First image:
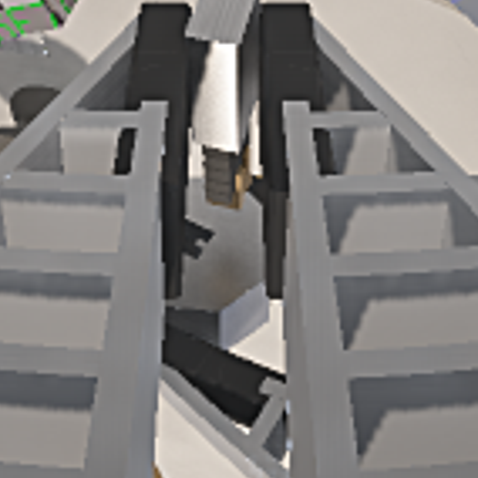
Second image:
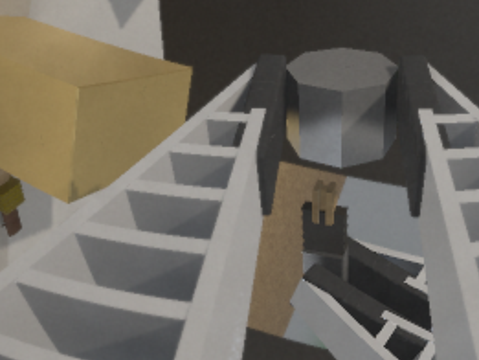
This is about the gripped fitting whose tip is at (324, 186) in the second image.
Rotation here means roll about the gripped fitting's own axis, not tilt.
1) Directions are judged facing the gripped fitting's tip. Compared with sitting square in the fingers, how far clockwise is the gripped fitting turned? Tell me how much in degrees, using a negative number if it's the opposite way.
-15.6
